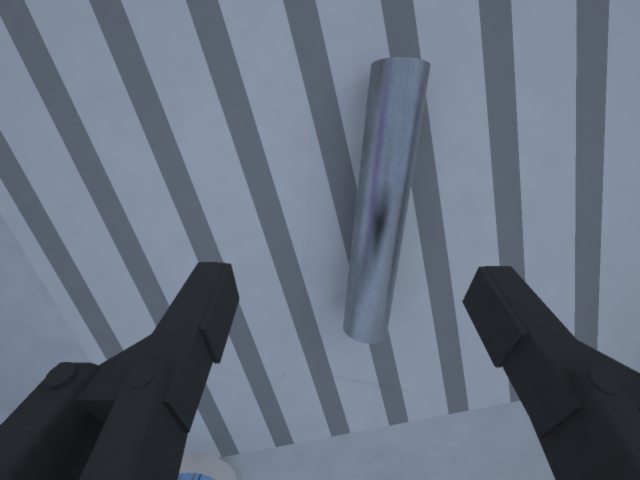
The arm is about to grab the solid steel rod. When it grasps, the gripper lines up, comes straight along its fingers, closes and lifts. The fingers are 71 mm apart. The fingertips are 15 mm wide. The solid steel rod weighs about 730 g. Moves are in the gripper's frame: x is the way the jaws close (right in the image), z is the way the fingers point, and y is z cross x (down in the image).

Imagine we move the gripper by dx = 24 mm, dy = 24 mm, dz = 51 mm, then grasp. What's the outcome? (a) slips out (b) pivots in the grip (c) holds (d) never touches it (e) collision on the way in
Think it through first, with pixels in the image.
Open fingertips: (318, 241) and (459, 243)
Their height above the table: 36 mm
Way in: clear.
Between the pads: nothing. They close 6 mm short of it.
Answer: d
